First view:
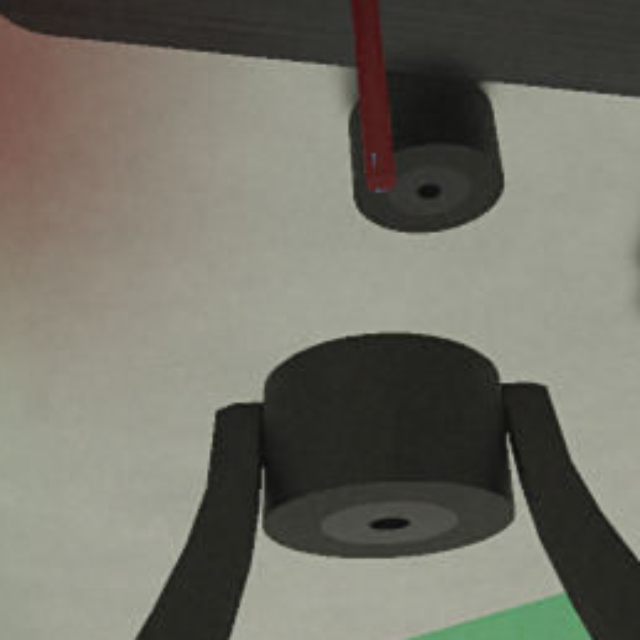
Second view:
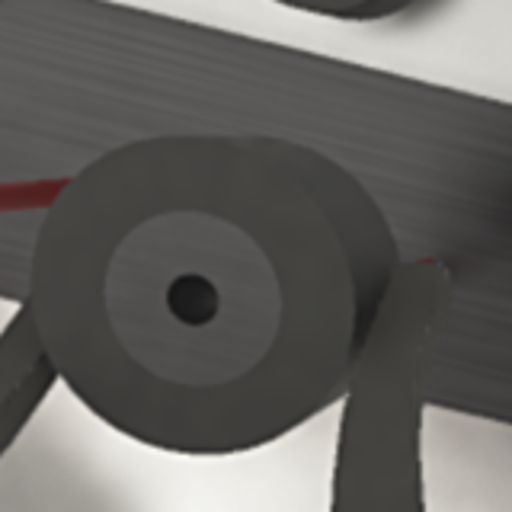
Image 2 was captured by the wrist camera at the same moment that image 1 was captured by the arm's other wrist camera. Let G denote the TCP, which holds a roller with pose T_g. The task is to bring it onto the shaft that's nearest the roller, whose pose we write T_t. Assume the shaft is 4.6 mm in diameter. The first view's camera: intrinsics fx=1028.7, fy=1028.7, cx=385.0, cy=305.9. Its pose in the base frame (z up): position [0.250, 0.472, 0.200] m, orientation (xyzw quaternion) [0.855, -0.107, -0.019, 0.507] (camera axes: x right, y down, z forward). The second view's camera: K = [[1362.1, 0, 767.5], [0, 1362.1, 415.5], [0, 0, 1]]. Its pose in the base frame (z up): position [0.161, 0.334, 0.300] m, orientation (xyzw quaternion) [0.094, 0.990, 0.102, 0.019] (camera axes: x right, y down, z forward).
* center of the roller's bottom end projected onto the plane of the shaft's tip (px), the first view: (367, 211)
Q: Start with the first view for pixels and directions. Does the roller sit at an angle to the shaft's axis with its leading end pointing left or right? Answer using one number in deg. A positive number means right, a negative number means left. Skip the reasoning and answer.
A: 1
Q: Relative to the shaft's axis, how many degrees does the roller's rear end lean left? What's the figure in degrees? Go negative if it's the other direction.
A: 1
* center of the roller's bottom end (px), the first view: (381, 384)
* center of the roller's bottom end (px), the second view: (262, 279)
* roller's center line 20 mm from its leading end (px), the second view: (195, 299)
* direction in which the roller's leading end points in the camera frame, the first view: [-0.05, -0.87, 0.49]
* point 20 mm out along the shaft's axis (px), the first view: (391, 297)
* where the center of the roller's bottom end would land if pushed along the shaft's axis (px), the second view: (344, 256)
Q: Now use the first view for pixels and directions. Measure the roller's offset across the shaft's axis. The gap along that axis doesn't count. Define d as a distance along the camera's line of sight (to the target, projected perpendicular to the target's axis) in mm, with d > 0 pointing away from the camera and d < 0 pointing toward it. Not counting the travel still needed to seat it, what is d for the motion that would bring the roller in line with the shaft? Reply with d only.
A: -7.3
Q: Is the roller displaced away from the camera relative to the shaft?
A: Yes
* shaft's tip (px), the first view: (381, 183)
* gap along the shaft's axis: 30.1 mm
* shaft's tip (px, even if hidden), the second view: (331, 308)
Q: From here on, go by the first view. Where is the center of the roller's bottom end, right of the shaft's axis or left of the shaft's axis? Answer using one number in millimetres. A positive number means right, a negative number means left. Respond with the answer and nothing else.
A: -2.5
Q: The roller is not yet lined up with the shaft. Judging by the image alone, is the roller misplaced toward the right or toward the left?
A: Toward the left
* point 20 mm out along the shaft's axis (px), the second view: (279, 328)
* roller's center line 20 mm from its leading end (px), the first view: (389, 519)
